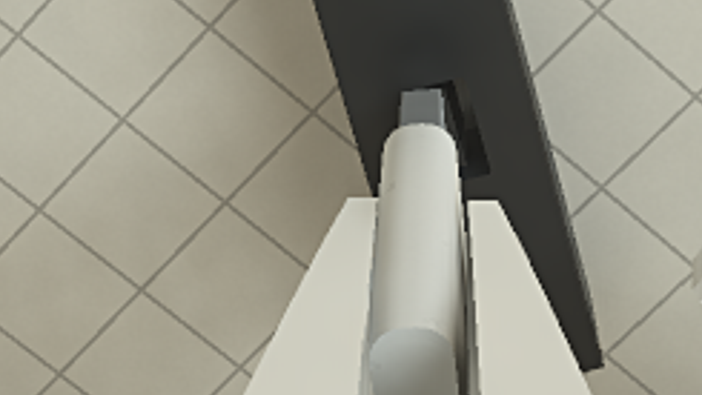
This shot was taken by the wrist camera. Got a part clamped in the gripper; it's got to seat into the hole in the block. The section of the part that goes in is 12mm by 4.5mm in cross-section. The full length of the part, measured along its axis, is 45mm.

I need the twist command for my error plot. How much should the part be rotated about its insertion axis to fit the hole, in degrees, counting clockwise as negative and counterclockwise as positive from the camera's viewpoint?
9°

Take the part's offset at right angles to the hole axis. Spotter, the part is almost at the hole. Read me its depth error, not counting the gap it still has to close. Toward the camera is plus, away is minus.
-1 mm

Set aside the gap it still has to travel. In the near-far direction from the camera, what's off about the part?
It's too far from the camera.

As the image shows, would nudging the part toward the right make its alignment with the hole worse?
No

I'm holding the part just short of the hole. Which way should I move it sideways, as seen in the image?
Right.

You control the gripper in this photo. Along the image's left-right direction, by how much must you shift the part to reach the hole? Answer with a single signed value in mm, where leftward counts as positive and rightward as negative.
-4 mm

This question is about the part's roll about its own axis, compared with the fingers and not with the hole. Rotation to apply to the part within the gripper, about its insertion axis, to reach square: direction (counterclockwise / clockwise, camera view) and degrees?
clockwise, 7°
